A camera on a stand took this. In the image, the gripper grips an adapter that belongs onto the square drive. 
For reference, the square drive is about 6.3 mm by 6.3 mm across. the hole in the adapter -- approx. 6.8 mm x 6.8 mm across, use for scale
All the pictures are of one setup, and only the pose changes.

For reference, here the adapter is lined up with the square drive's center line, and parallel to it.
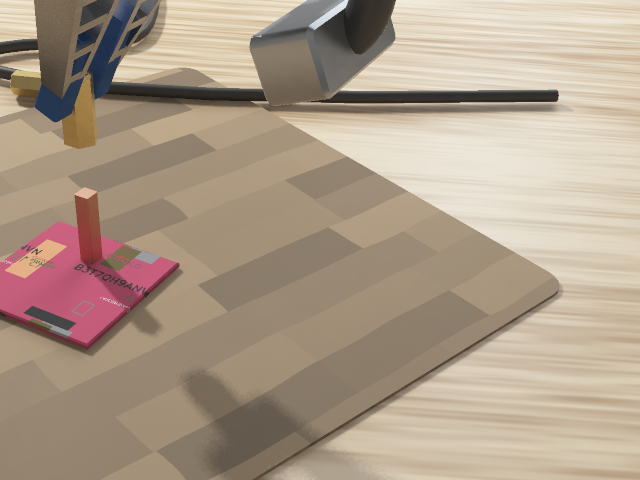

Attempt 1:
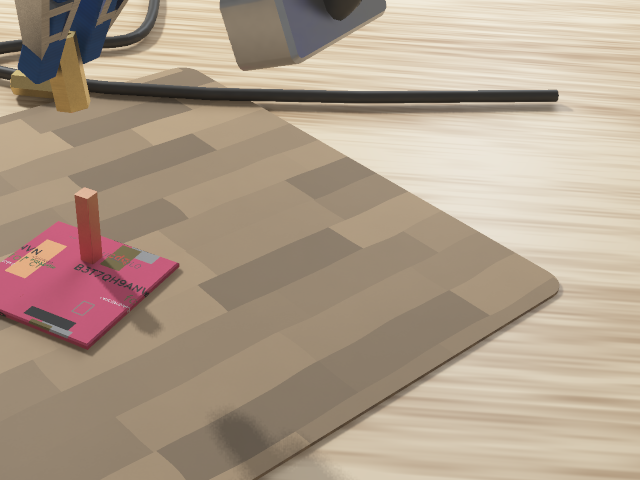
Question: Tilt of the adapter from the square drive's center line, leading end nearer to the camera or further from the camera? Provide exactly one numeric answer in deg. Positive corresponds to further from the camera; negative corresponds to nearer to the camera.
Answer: -6.1
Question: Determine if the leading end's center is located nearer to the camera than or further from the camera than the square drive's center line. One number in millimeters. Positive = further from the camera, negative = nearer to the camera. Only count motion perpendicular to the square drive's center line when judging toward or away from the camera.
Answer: -1.1
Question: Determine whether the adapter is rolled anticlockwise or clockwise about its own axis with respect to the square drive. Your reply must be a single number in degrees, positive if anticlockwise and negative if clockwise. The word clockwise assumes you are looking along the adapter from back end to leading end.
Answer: 0.8
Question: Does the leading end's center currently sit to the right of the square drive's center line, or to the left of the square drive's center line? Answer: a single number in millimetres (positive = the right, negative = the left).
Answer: -1.4
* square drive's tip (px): [85, 193]
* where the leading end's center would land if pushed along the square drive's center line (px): [82, 194]
